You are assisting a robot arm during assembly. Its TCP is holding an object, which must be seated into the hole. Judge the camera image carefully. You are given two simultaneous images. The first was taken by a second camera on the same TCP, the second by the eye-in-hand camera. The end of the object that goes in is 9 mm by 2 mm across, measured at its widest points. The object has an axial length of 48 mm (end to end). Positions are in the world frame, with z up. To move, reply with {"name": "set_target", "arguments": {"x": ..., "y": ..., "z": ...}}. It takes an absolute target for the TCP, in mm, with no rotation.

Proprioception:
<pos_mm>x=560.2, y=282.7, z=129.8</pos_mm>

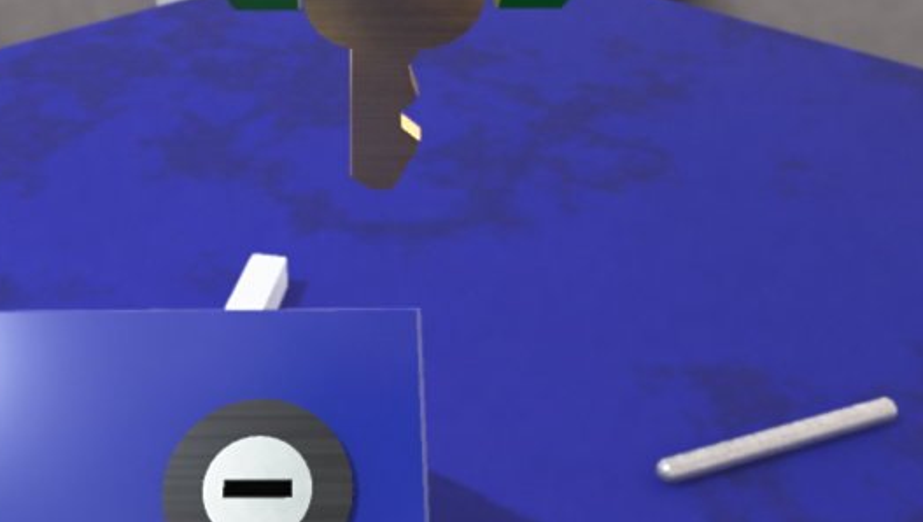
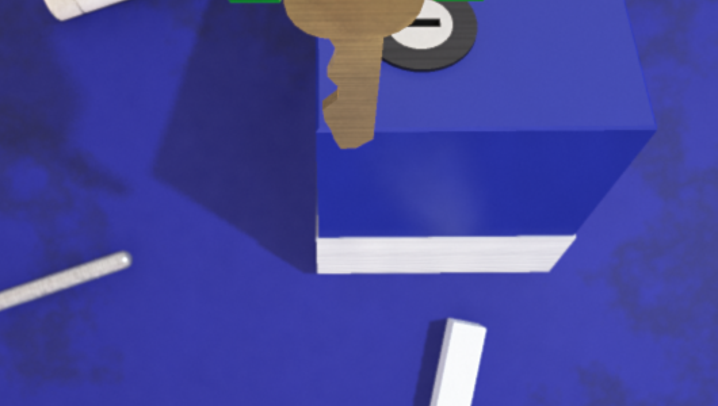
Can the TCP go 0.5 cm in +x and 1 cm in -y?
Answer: {"name": "set_target", "arguments": {"x": 565.2, "y": 272.7, "z": 129.8}}
